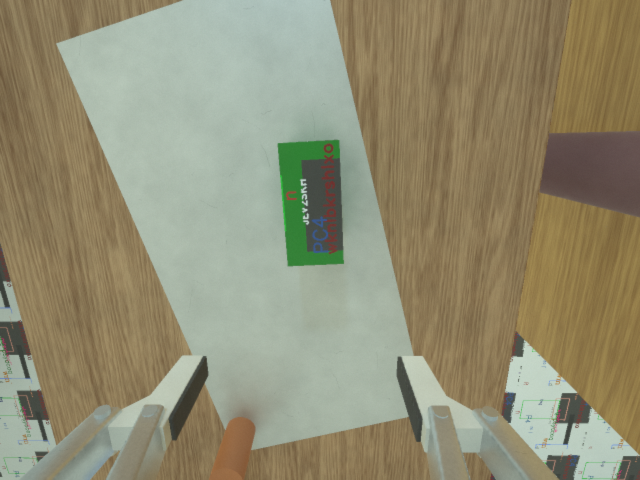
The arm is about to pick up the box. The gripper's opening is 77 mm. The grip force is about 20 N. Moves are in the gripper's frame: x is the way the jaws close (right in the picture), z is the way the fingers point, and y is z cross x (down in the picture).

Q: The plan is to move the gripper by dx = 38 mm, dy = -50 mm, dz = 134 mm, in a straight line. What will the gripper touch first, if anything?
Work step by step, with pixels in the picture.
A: Path of the gripper's tip: (301, 365) to (363, 193)
Height above the table: 201 mm to 67 mm
After 141 mm, a finger hits the box at (307, 193).
Answer: The box
